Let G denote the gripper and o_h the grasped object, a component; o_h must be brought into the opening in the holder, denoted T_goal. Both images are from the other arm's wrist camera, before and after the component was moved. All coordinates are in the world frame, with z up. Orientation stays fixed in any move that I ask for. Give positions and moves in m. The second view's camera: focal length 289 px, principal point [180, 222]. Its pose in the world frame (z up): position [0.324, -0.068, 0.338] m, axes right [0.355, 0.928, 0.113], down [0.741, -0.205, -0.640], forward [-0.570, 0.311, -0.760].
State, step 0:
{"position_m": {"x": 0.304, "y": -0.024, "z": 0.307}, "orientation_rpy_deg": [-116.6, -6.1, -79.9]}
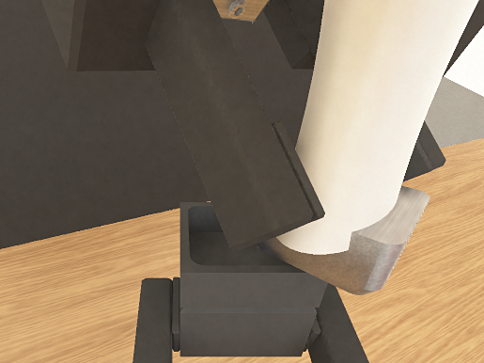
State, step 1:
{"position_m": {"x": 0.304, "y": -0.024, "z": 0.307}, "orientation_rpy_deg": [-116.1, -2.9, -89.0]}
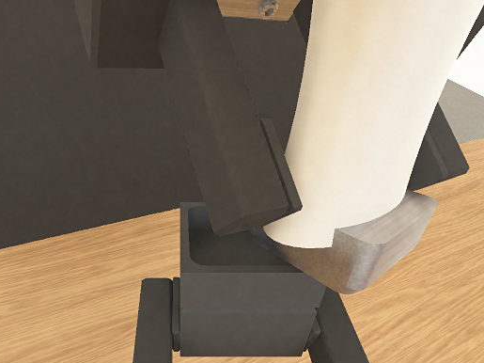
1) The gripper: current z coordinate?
0.307
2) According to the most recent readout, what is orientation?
[-116.1, -2.9, -89.0]
